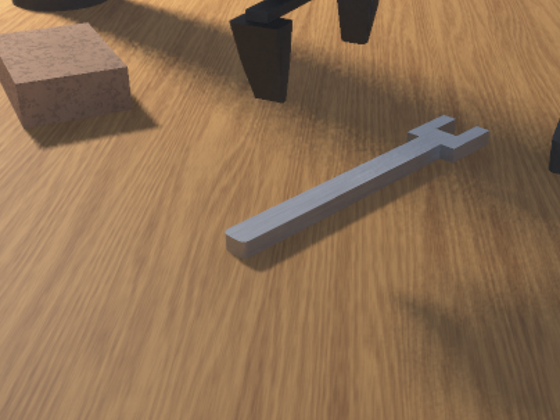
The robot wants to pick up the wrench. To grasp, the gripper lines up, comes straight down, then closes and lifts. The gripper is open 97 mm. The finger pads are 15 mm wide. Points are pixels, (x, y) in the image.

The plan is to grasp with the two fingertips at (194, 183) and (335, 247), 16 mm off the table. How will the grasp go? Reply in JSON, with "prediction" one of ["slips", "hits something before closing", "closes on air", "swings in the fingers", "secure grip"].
{"prediction": "closes on air"}
